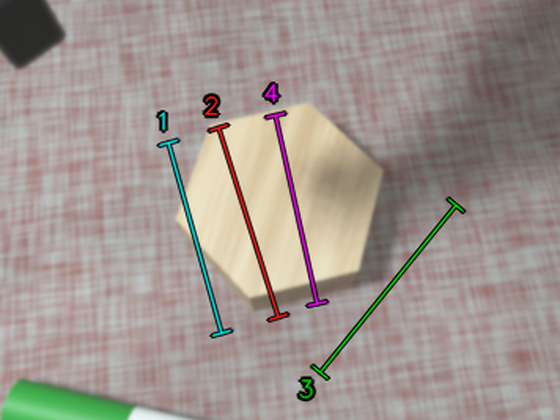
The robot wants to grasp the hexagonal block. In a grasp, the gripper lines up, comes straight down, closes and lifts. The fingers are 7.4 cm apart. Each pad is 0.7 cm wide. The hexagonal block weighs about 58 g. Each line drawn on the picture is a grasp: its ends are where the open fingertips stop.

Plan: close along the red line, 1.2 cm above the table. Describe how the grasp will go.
It's held firmly, and lifts cleanly.
